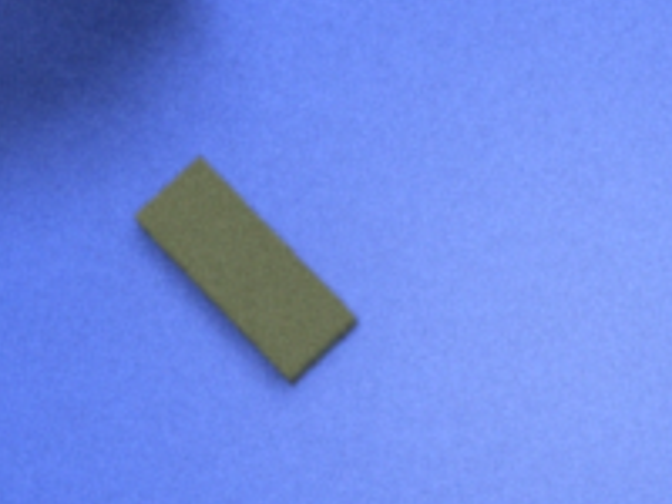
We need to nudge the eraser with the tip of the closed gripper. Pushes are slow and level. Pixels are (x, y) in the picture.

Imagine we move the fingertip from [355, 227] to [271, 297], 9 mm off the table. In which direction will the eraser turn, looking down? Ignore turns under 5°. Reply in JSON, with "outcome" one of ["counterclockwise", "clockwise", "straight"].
{"outcome": "clockwise"}
